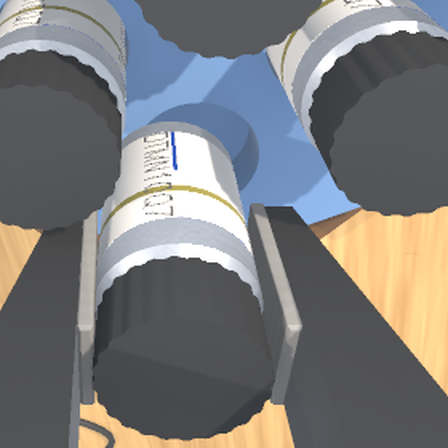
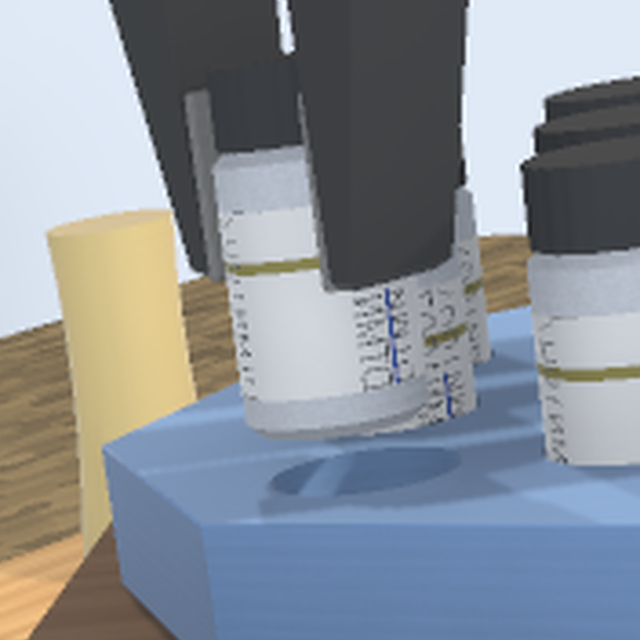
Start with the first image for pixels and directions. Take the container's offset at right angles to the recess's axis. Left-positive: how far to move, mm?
-6 mm

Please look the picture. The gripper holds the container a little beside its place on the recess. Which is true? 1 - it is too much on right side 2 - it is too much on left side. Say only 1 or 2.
2

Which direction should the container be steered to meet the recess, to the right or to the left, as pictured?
It should be steered to the right.

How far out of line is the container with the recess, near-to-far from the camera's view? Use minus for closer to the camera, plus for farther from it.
-2 mm

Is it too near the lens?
Yes

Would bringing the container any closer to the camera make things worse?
Yes

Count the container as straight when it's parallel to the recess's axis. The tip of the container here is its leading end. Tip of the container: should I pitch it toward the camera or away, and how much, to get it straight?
Toward, 2°

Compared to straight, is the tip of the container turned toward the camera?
No
